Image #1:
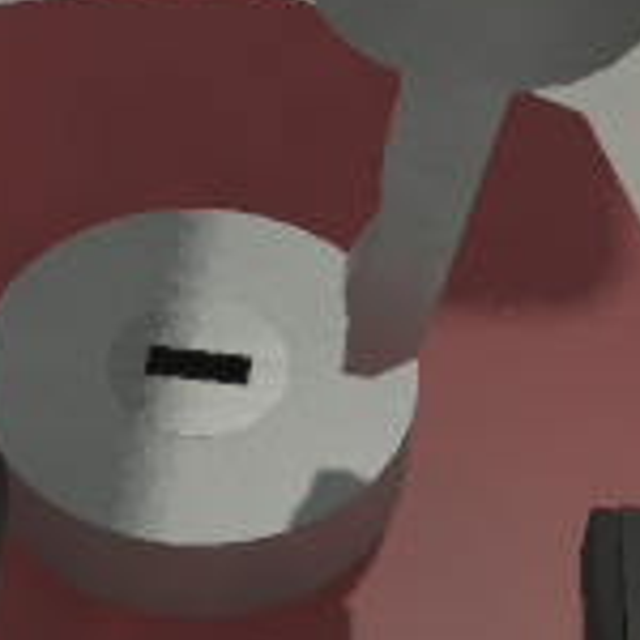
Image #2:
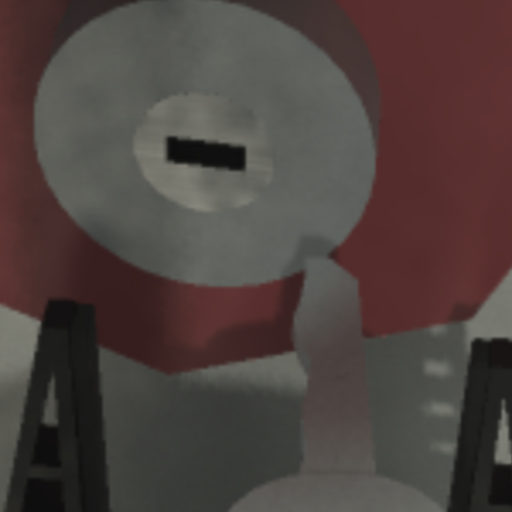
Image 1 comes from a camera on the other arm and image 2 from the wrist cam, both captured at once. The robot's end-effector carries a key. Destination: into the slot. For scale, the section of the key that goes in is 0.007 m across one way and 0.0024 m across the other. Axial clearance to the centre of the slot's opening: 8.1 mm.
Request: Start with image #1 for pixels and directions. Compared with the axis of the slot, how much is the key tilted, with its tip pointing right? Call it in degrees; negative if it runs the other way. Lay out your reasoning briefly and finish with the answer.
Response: Tip at (358, 362)
30 mm back along its center line: (464, 21)
If it were straight, that would be at (394, 2)
The difference has a component of 70.0 px right
At about 18.16 px/mm, that's 70.0 / 18.16 = 3.9 mm
Its back end leans asin(3.9 / 30) = 7° that way, so its tip points left
Answer: -7

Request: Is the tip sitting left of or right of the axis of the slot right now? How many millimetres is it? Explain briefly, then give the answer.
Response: Tip at (358, 362), slot at (198, 365)
Gap along the axis ≈ 8.1 mm
Pushed straight in, it lands at (350, 438)
Its miss has a component of 155.1 px right
Scale that way ≈ 14.1 px/mm
Offset = 155.1 / 14.1 = 11.0 mm
Answer: right, 11.0 mm

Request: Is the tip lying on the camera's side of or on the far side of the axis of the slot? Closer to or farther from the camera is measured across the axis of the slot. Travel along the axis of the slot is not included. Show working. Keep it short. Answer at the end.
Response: Image #1: tip at (358, 362), slot at (198, 365)
Image #2: tip at (316, 267), slot at (205, 153)
Let g be the gap along the axis, d the offset away from image #1's camera, and s the offset to the right in image #1
s ≈ 11.0 mm
In image #1 it looks 0.4 mm out along the axis: 0.65 g + 0.76 d - 0.04 s = 0.4
In image #2 it looks 7.5 mm out along the axis: 0.6 g - 0.78 d - 0.18 s = 7.5
Solving: g = 8.2 mm, d = -5.9 mm
Answer: camera's side

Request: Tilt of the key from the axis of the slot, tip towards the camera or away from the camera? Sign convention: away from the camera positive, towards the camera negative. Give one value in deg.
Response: 2

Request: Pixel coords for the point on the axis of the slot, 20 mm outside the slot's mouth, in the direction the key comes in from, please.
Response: (199, 159)

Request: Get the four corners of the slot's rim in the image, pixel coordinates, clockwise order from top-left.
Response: (149, 344), (252, 356), (248, 386), (143, 374)

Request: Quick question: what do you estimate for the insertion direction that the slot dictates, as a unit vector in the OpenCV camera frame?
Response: [-0.08, 0.58, 0.81]

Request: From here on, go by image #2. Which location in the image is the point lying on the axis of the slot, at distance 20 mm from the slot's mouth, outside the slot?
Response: (176, 295)

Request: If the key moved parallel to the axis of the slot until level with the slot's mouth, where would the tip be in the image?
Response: (323, 212)
